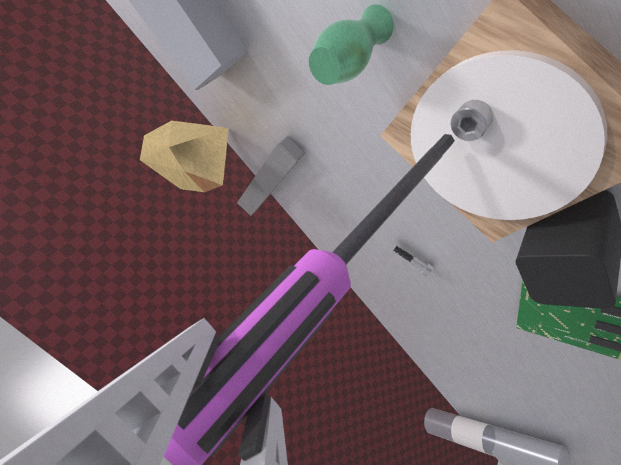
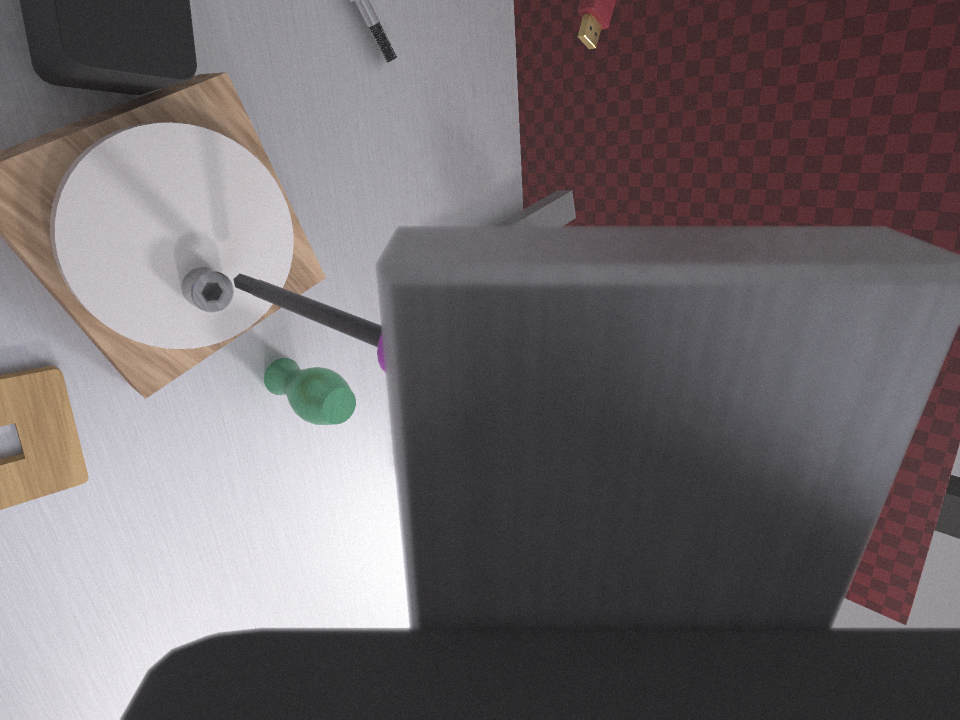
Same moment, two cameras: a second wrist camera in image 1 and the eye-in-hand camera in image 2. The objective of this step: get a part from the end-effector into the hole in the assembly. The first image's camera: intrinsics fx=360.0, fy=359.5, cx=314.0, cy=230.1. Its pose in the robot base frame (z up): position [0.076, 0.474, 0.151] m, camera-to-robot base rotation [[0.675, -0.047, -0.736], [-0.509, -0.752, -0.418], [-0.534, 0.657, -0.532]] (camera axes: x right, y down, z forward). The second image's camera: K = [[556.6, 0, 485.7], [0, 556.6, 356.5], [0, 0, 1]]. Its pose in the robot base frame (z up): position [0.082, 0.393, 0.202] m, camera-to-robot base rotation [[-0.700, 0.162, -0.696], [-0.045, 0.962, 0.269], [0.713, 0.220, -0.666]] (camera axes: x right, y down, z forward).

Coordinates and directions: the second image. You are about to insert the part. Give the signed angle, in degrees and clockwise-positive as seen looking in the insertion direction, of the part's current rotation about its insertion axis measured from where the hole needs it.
+18.0°
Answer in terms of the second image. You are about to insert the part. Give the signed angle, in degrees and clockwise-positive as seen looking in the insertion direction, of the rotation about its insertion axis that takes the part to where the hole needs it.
-18.0°
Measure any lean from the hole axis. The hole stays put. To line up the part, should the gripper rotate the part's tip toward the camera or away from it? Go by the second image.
Rotate the tip 1.8° away from the camera.
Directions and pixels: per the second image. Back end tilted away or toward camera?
away
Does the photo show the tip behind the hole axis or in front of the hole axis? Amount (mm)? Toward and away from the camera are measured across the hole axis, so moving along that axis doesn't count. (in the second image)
Behind, 5.1 mm
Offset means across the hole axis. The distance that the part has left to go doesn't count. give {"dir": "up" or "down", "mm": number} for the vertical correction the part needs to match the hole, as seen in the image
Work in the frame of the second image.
{"dir": "down", "mm": 6.3}
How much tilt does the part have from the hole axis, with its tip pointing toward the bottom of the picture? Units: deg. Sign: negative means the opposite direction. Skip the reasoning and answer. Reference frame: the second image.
+1.0
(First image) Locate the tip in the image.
(448, 139)
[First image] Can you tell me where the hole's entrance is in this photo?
(467, 125)
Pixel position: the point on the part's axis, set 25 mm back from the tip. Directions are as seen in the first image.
(415, 175)
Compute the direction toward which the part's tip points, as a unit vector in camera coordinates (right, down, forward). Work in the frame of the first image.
[0.62, -0.60, 0.50]
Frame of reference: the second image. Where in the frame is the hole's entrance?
(213, 292)
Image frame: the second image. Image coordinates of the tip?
(240, 281)
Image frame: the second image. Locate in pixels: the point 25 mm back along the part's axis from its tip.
(286, 299)
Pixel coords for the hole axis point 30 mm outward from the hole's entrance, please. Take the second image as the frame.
(263, 317)
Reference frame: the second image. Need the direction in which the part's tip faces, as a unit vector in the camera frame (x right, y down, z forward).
[-0.76, -0.28, 0.59]
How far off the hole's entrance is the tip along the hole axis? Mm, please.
1.2 mm
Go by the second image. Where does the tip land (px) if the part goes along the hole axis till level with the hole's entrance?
(238, 280)
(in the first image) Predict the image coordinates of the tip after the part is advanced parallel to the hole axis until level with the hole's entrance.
(449, 138)
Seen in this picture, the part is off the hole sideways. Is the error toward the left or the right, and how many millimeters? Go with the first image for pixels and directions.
Toward the left, 1.9 mm
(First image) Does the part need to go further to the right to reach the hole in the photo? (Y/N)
Y
